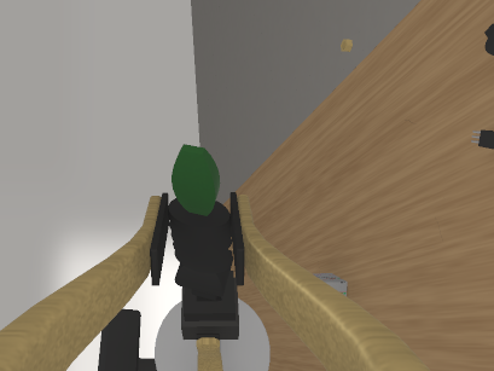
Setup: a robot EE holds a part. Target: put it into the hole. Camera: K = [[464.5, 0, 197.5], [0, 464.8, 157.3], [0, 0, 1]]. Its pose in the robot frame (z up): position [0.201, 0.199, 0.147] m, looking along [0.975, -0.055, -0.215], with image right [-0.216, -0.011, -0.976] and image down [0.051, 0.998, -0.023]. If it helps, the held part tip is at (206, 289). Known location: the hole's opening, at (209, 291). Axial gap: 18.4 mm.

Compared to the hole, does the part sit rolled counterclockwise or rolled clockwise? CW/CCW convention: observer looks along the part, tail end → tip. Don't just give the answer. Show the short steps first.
Across its tip, its midline runs from (195, 286) to (217, 292)
Matched to the hole, that would run from (194, 289) to (218, 289)
So it's rolled about 16° clockwise
So: Clockwise
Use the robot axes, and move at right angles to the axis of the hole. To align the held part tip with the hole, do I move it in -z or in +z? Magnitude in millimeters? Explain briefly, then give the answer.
Move right ≈ 1.0 mm, along [-0.22, -0.07, -0.97]
Move away from the camera ≈ 8.0 mm, along [0.62, -0.78, -0.08]
z: 1.0 × -0.97 + 8.0 × -0.08 = -1.6 mm
So: -z, 1.6 mm
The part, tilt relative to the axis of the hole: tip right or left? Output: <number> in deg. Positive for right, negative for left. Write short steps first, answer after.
Tip at (206, 289)
50 mm back along its center line: (198, 206)
If it were straight, that would be at (200, 204)
The difference has a component of 2.3 px left
At about 3.84 px/mm, that's 2.3 / 3.84 = 0.6 mm
Its tail end leans asin(0.6 / 50) = 1° that way, so its tip points right
So: +1
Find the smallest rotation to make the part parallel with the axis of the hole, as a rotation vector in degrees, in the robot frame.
[1, 0, 1]
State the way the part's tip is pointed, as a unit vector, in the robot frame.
[0.76, 0.60, -0.23]
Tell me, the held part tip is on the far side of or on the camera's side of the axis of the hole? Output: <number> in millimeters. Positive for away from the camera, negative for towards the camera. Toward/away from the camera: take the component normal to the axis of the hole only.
-8.0
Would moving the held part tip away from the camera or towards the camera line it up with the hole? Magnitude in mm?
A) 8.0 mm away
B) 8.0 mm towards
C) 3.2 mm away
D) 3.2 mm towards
A
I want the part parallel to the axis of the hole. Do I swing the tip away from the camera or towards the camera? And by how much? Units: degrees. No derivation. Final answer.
Towards, 1°
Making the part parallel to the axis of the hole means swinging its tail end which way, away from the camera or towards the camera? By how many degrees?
Away, 1°
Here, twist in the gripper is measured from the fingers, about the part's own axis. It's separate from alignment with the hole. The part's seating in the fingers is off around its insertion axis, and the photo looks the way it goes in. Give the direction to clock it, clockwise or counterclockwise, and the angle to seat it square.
counterclockwise, 16°
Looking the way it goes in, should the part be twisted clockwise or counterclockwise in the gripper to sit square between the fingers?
It should be twisted counterclockwise in the gripper.
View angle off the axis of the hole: 25°
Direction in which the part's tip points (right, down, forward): [0.06, 0.65, 0.76]
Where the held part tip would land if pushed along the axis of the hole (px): (207, 311)
